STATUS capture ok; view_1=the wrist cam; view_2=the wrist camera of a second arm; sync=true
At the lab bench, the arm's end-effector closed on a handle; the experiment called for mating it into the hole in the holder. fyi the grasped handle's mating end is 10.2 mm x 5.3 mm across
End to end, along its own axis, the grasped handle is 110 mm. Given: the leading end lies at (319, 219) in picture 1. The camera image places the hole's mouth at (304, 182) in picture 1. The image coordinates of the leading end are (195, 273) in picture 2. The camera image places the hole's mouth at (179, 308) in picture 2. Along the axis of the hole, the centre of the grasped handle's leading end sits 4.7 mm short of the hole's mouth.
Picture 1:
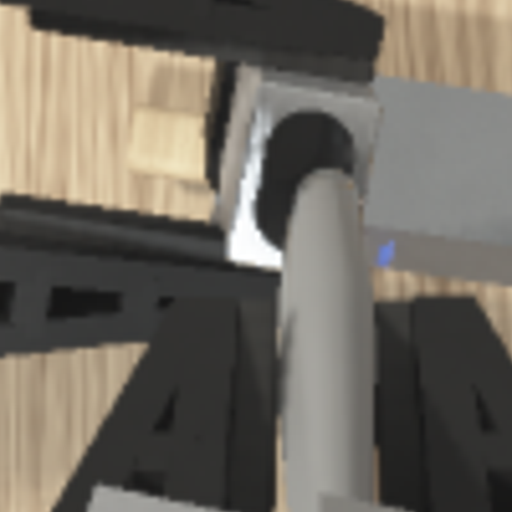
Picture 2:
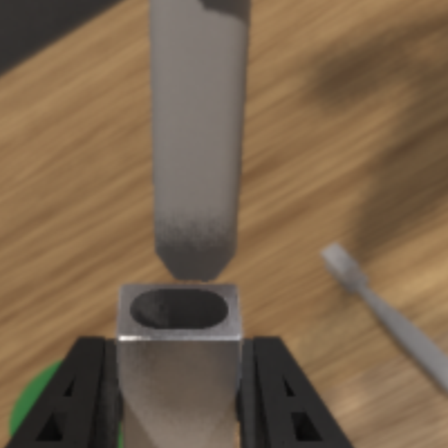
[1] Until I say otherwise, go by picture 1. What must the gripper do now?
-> Tilt the handle's back end 3° to the right, pivoting on its leading end. Twist it 2° anticlockwise, as seen from its back end. Move the handle 1.0 mm to the left and 2.2 mm toward the top of the picture. Then slide it straight in.
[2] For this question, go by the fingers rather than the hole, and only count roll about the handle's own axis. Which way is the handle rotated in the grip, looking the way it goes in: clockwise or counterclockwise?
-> clockwise
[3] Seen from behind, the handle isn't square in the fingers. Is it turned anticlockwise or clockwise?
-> clockwise
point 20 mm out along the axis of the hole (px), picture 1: (319, 232)
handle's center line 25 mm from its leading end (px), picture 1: (322, 289)
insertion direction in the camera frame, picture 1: [-0.06, -0.20, 0.98]
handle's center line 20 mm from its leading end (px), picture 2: (197, 139)
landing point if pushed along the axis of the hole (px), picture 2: (194, 301)
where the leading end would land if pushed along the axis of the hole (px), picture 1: (316, 208)
